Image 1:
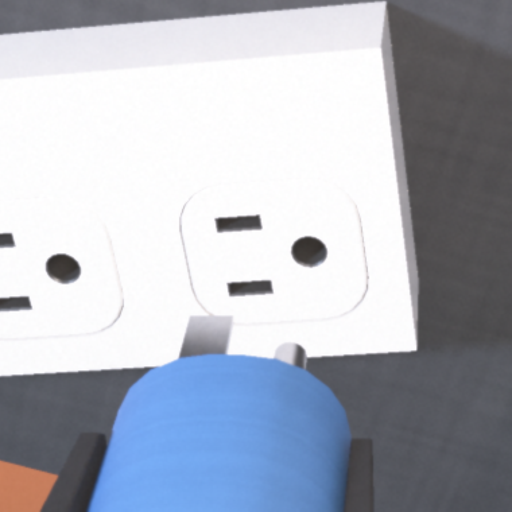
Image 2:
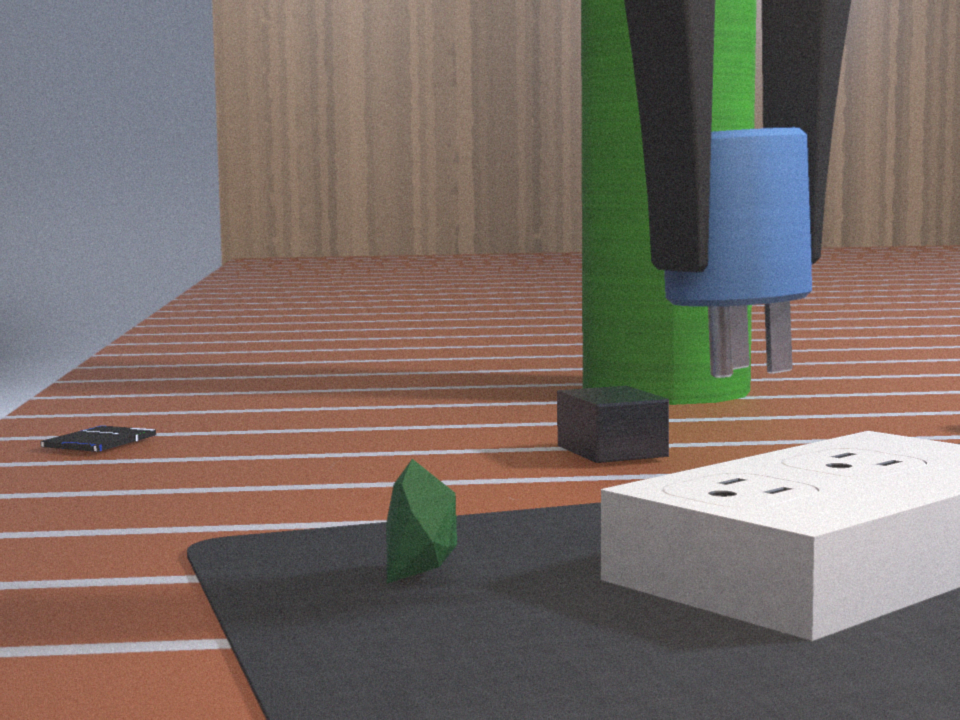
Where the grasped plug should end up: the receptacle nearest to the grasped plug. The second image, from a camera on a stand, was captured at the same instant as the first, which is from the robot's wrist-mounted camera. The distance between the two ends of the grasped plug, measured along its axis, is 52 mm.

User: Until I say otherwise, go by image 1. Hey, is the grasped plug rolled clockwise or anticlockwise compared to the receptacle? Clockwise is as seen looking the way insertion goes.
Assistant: clockwise
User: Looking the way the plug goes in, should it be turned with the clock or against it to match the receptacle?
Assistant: Against it
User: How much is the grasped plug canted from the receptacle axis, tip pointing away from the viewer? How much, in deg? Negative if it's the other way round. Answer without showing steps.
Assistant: -2
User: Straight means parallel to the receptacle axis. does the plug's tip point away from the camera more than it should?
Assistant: no
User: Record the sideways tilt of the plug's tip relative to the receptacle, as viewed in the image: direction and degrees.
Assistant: Left, 2°
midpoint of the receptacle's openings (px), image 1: x=274, y=254
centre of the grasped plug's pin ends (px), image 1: x=250, y=352
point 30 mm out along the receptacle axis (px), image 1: x=246, y=372
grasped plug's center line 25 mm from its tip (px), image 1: x=226, y=487
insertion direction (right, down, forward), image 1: [0.05, -0.37, 0.93]
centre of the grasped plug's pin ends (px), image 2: x=741, y=373
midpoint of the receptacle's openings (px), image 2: x=739, y=489
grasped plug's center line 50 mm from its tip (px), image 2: x=732, y=140
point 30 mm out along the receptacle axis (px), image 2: x=741, y=353
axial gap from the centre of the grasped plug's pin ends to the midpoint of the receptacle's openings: 25.8 mm
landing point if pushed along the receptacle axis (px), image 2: x=740, y=489
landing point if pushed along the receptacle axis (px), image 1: x=274, y=253
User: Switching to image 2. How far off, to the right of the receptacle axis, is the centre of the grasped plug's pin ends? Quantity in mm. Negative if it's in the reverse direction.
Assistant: +0.1
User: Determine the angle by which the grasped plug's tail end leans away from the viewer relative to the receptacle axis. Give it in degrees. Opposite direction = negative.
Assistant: +1
